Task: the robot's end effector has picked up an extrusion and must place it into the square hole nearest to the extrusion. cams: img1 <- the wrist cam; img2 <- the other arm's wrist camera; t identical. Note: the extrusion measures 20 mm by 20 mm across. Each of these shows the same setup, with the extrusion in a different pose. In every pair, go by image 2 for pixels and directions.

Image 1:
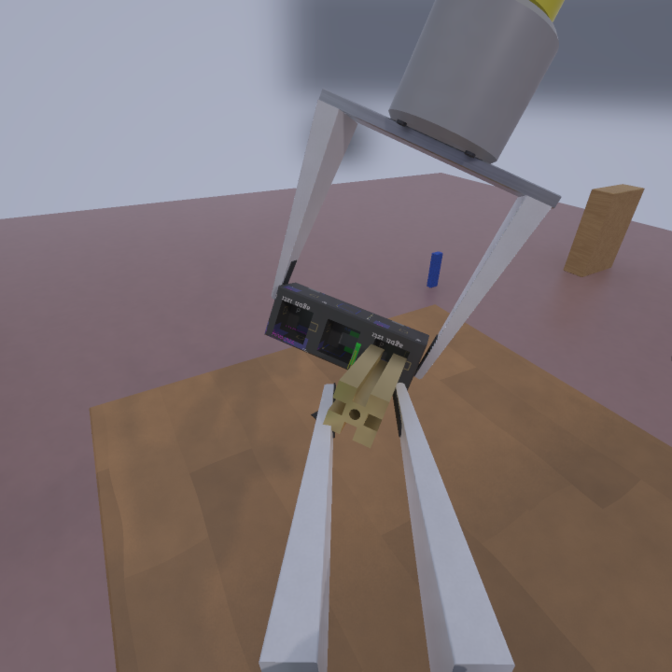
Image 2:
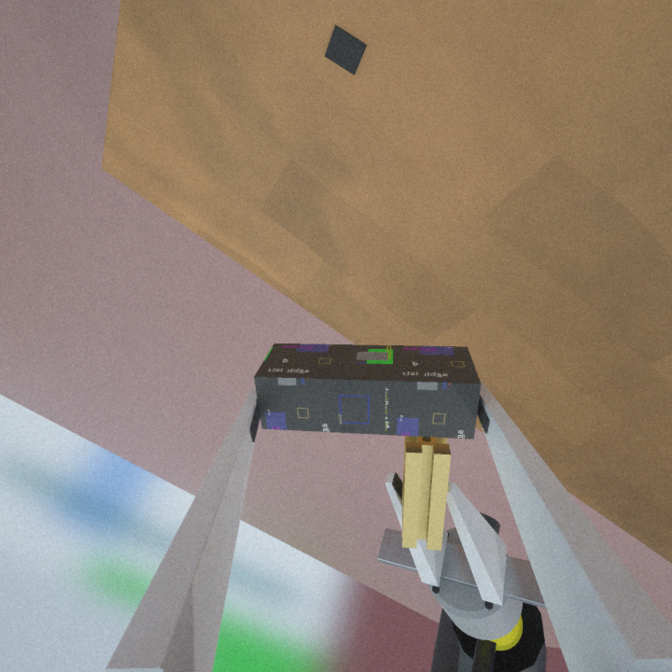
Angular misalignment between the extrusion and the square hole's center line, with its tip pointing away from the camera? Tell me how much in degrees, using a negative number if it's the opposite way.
0

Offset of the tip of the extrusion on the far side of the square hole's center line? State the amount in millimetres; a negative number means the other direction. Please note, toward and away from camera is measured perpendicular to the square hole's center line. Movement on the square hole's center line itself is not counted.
0

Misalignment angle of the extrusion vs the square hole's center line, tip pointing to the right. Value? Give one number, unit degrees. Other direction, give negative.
0
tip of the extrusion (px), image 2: (426, 439)
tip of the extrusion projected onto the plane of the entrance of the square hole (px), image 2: (428, 413)
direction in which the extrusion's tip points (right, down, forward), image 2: [-0.04, -0.90, -0.43]

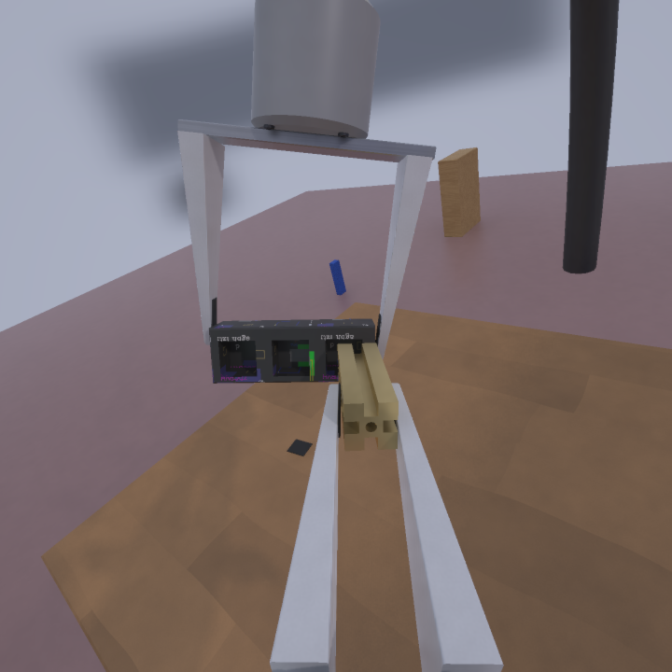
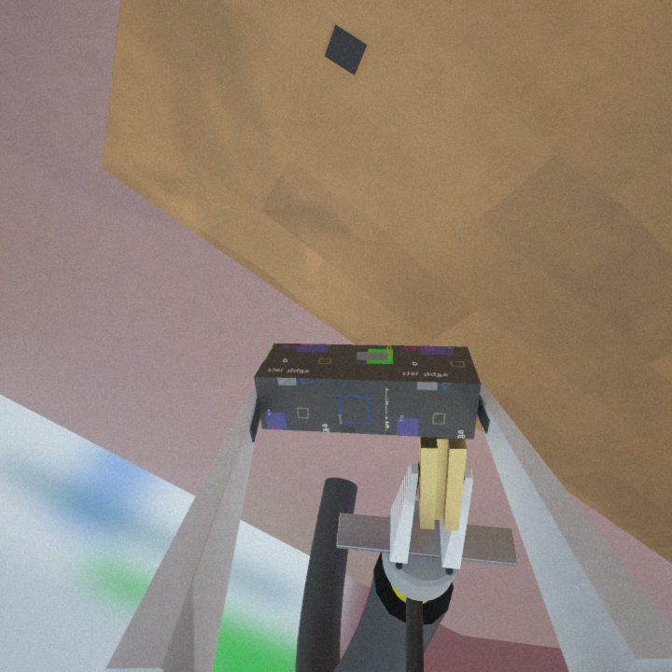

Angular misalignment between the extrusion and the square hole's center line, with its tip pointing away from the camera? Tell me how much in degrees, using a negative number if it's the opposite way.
-9

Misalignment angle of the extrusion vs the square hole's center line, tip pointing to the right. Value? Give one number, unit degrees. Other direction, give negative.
-2
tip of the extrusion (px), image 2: (441, 431)
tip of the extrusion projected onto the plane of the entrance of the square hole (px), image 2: (443, 414)
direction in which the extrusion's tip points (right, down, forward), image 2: [-0.11, -0.83, -0.54]

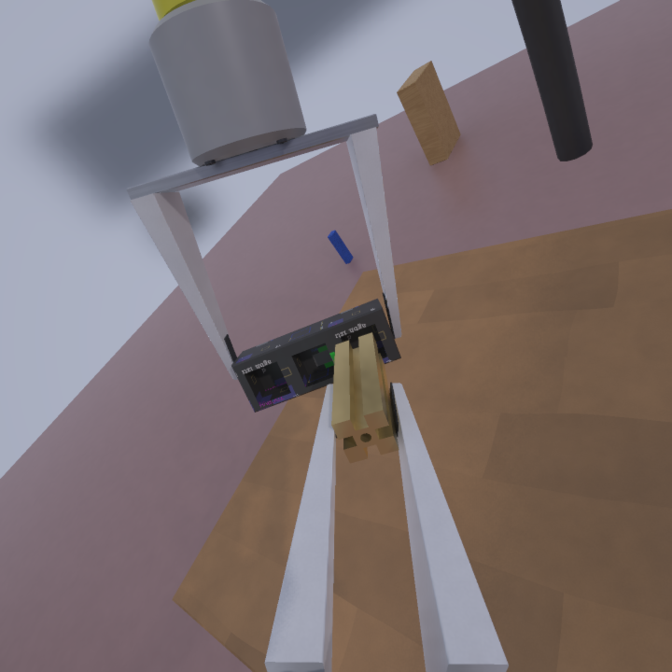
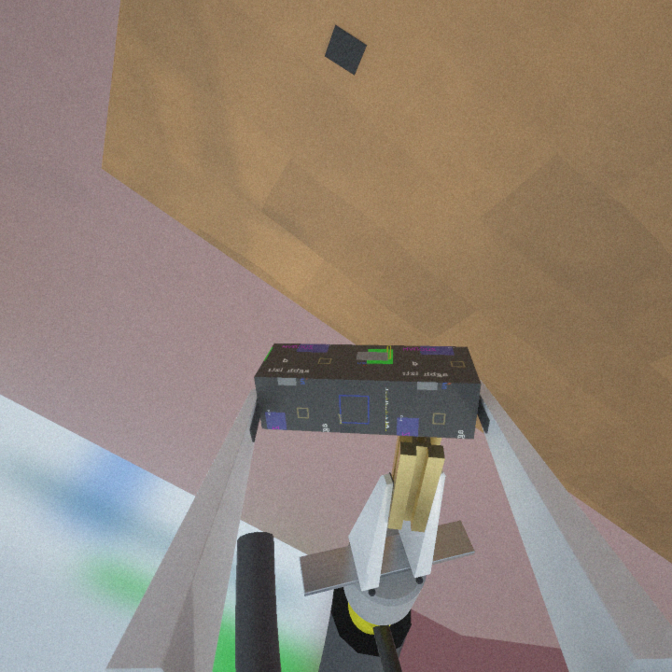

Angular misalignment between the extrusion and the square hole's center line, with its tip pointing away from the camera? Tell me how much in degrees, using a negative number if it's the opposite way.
-10

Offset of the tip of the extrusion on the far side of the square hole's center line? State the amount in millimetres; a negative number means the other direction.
-1

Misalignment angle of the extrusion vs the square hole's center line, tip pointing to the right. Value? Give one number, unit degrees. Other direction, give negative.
6
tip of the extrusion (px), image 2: (421, 439)
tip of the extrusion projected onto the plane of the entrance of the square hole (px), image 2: (422, 414)
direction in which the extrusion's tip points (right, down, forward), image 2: [0.01, -0.81, -0.59]

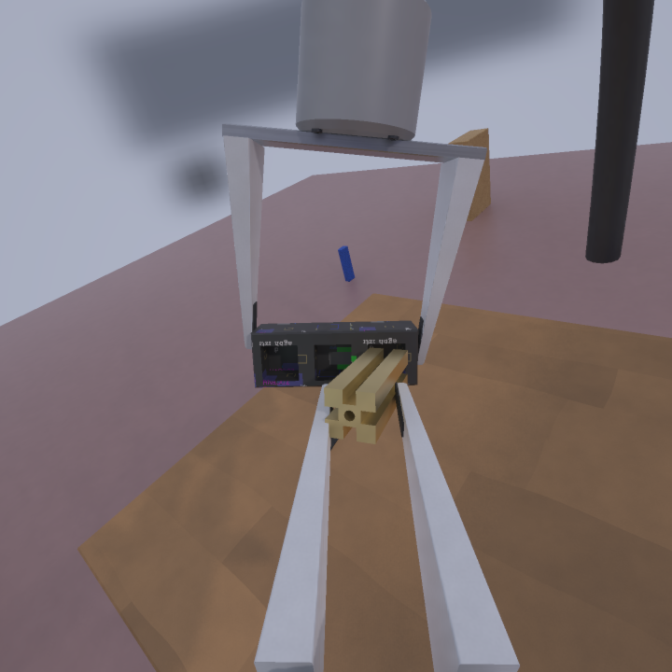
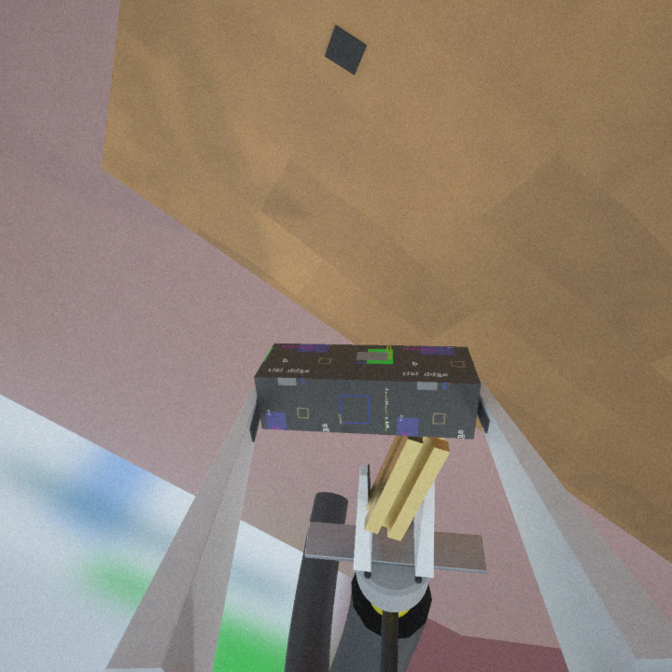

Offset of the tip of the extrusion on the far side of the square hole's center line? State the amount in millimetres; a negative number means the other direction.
0

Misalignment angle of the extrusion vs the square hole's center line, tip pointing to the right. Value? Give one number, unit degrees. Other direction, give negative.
18
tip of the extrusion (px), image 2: (427, 431)
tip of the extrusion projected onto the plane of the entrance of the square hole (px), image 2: (428, 413)
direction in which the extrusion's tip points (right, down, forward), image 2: [0.27, -0.85, -0.44]

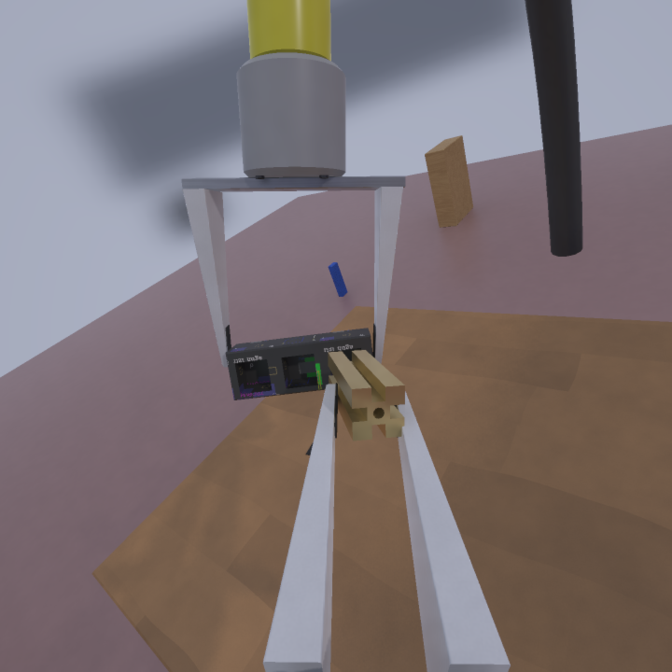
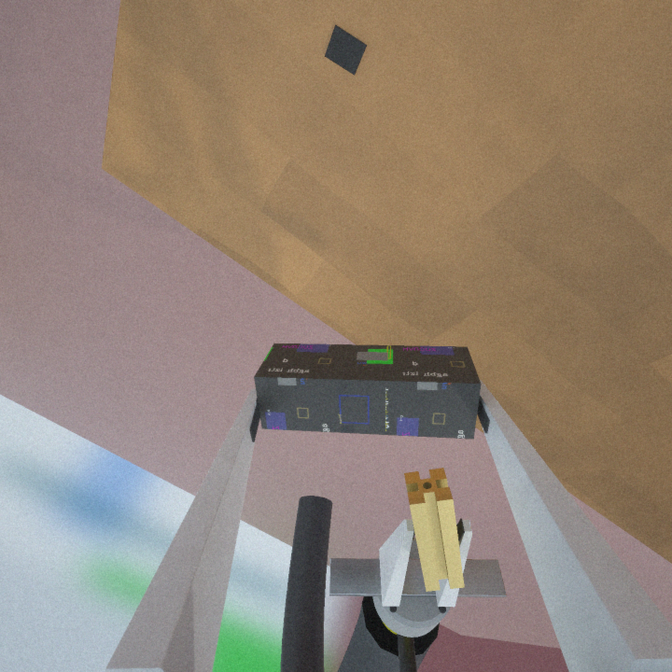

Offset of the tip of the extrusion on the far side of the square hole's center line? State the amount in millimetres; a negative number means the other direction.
-7

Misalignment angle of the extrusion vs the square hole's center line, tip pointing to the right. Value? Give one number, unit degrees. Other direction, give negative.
-10
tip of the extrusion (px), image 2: (427, 485)
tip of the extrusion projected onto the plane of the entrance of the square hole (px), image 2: (431, 424)
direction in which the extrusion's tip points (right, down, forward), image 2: [-0.21, -0.89, -0.41]
